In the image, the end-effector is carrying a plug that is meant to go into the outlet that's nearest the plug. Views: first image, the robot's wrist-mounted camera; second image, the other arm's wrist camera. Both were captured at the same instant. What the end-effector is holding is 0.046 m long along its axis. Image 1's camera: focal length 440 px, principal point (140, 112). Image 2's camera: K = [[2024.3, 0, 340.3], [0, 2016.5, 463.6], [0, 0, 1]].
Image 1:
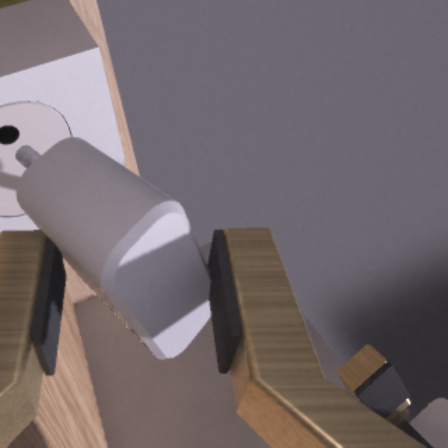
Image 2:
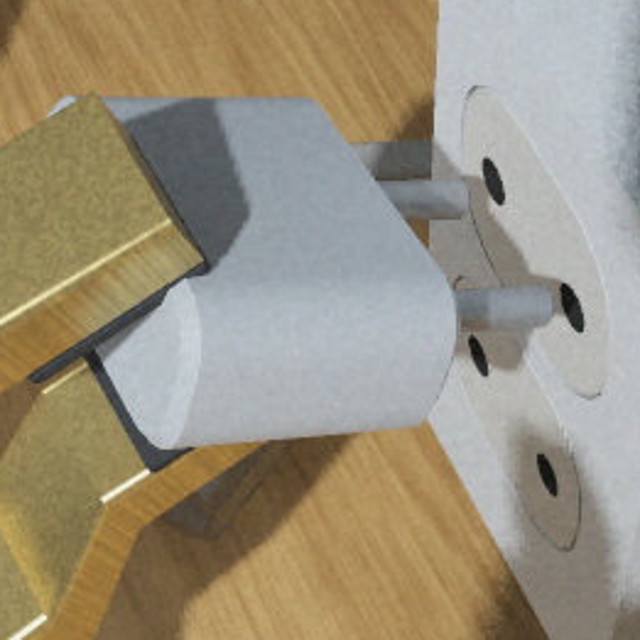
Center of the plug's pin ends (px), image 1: (41, 177)
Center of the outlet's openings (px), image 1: (19, 163)
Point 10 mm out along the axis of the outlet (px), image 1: (25, 191)
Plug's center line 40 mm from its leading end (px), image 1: (152, 274)
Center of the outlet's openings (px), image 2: (531, 243)
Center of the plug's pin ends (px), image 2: (502, 251)
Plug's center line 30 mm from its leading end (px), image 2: (247, 261)
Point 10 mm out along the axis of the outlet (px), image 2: (448, 273)
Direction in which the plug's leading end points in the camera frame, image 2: [0.87, -0.08, 0.48]
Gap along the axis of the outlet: 5.0 mm
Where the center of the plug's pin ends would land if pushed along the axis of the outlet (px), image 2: (544, 236)
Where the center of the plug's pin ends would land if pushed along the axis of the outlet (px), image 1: (38, 165)
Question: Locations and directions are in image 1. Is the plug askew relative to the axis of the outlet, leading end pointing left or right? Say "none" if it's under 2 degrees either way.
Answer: Left
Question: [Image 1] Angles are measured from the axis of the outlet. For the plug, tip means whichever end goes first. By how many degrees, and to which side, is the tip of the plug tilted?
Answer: 21° to the left
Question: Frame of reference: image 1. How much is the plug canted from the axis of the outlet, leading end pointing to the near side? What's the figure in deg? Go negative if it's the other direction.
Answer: -6
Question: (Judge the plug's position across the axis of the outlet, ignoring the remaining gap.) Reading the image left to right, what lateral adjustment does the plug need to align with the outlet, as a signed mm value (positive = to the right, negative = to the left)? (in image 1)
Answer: -4.2 mm
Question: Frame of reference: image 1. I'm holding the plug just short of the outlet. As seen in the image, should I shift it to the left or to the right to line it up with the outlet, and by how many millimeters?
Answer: To the left, 4.2 mm
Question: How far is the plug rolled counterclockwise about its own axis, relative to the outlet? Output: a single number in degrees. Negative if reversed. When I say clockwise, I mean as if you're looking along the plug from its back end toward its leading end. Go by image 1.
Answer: 10
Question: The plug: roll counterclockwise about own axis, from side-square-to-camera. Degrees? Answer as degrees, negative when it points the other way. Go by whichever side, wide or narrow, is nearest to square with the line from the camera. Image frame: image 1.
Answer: -9
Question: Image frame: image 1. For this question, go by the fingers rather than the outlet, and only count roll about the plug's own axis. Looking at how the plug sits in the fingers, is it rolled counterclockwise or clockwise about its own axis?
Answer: Counterclockwise
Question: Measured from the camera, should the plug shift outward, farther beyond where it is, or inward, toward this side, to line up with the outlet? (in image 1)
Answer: Inward
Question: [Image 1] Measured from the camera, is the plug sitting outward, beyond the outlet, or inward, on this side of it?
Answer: Outward
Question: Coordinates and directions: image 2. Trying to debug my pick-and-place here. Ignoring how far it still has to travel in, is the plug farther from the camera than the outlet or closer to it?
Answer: Closer
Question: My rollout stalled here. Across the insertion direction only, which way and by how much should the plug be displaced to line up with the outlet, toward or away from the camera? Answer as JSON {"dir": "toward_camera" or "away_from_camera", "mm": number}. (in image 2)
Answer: {"dir": "away_from_camera", "mm": 4.6}
